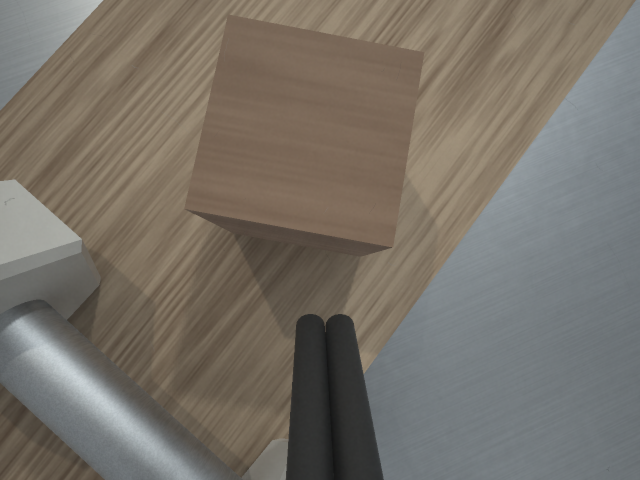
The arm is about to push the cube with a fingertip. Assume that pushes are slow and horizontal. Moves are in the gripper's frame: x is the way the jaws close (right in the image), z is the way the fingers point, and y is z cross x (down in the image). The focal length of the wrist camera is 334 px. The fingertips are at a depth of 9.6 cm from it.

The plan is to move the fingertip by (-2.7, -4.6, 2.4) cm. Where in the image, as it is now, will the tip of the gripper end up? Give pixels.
(236, 159)

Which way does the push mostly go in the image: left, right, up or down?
up

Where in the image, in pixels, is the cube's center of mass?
(308, 161)

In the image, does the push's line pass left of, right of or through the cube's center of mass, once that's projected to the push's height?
Left of it

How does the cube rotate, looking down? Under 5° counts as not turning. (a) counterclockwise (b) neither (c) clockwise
c
